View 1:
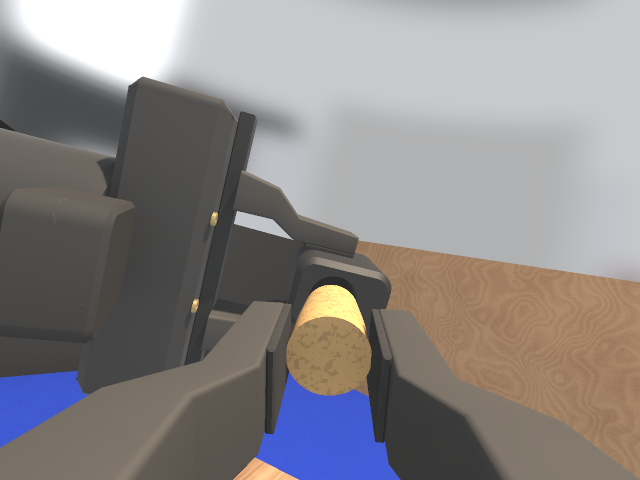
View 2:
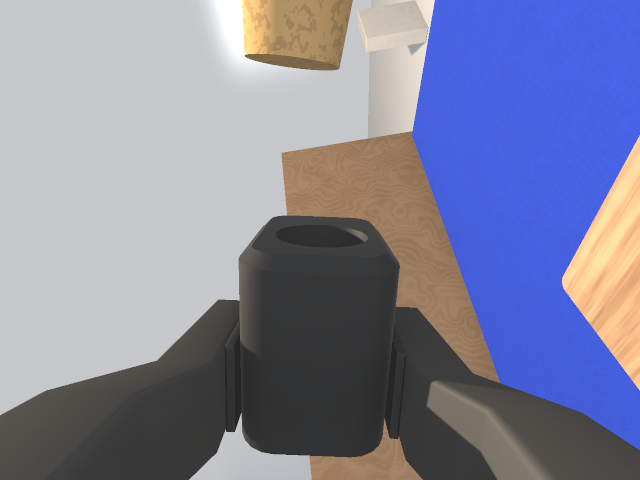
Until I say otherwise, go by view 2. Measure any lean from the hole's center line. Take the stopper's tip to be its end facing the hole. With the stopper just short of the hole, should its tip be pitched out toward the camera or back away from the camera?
Out toward the camera
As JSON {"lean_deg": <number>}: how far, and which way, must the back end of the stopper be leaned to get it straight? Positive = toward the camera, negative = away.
{"lean_deg": -6}
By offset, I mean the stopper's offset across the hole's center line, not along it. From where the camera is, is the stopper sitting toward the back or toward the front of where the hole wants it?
front
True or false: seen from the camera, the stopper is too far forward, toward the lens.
True
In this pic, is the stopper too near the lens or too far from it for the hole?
Too near
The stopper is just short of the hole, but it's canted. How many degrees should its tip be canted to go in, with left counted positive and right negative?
-4°
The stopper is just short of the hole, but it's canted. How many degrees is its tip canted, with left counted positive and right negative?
+4°
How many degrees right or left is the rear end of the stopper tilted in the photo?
4° right.
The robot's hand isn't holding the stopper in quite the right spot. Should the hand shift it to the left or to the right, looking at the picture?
It should shift it to the right.
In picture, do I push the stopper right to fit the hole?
Yes
